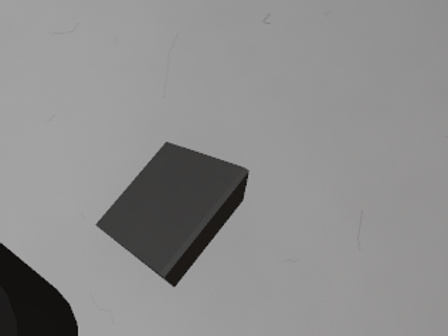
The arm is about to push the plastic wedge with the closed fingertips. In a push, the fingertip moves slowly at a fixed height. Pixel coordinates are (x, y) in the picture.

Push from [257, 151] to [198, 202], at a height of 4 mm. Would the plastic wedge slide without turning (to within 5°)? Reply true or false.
true
